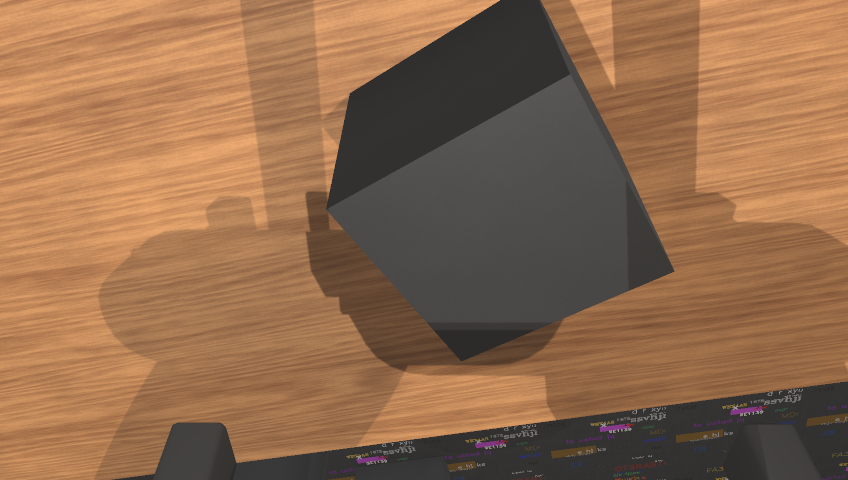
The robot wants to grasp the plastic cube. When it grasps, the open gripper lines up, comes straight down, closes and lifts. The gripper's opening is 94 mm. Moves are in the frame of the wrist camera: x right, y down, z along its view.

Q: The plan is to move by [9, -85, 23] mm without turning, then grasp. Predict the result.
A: It slips out as the fingers close.
